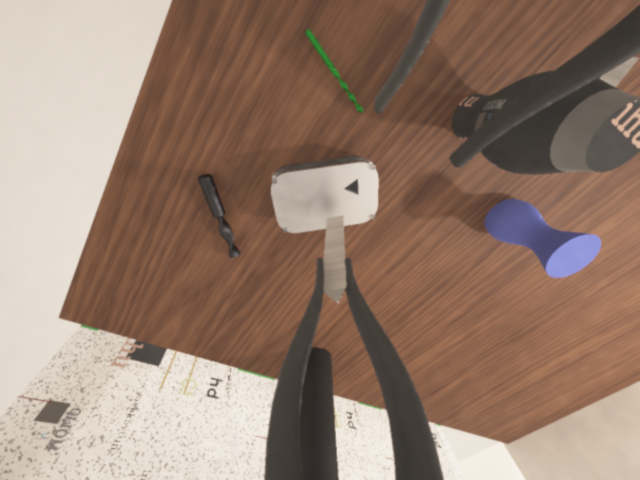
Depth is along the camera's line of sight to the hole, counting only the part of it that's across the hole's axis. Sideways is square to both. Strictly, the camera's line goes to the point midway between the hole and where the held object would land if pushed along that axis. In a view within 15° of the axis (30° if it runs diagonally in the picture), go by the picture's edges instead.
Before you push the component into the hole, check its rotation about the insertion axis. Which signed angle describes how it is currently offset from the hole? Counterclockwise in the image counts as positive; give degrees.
-21.8°
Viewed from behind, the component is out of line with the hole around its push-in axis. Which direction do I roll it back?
Counterclockwise
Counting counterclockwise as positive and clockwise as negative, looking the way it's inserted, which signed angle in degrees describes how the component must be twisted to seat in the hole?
21.8°
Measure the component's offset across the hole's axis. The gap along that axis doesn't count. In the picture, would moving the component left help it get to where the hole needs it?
No
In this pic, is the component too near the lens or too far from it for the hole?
Too far
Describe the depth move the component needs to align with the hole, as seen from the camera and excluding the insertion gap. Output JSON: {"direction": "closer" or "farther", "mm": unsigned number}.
{"direction": "closer", "mm": 13.3}
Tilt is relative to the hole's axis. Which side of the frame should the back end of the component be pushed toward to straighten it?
Right
